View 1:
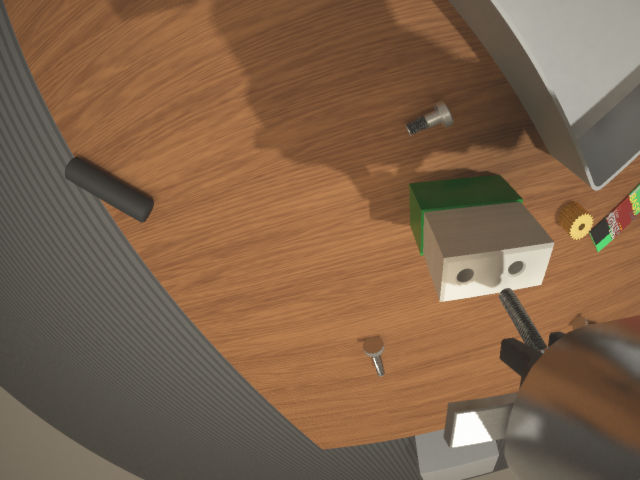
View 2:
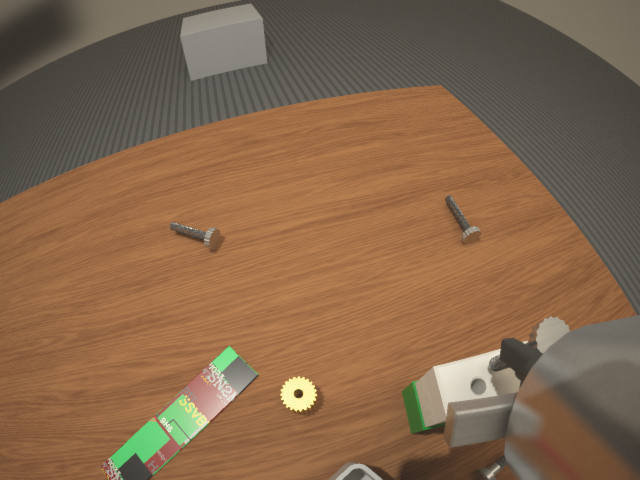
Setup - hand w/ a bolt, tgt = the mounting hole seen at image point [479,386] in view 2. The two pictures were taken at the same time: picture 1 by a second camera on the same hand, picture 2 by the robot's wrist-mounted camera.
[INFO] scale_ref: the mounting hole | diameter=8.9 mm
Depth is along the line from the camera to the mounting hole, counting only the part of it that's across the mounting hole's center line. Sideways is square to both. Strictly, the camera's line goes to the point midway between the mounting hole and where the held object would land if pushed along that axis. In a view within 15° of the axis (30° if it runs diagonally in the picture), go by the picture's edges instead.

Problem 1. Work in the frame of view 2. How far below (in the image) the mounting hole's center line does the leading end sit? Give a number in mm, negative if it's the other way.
-5.4
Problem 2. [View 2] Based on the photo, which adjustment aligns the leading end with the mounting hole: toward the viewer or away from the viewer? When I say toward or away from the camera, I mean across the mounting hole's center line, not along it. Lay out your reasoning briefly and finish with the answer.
View 2: leading end at (495, 364), mounting hole at (479, 386)
View 1: leading end at (505, 293), mounting hole at (516, 269)
Let g be the gap along the axis, d the offset away from view 2's camera, and s the offset downward in view 2
s ≈ -5.4 mm
In view 2 it looks 12.1 mm out along the axis: 0.45 g + 0.89 d + 0.03 s = 12.1
In view 1 it looks 7.2 mm out along the axis: 0.77 g - 0.23 d - 0.59 s = 7.2
Solving: g = 8.1 mm, d = 9.7 mm
Answer: toward
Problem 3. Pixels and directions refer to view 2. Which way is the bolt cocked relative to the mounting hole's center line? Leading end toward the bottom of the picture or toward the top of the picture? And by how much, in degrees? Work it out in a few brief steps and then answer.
Leading end at (495, 364)
50 mm back along its center line: (554, 340)
If it were straight, that would be at (548, 325)
The difference has a component of 16.1 px toward the bottom of the picture
At about 2.51 px/mm, that's 16.1 / 2.51 = 6.4 mm
Its rear end leans asin(6.4 / 50) = 7° that way, so its leading end points toward the top of the picture
Answer: up, 7°
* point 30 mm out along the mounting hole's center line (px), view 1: (542, 313)
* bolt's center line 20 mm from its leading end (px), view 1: (521, 320)
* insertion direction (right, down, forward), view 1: [0.00, -0.59, 0.81]
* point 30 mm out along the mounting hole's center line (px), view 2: (506, 370)
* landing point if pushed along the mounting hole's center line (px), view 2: (488, 368)
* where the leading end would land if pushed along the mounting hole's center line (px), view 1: (499, 282)
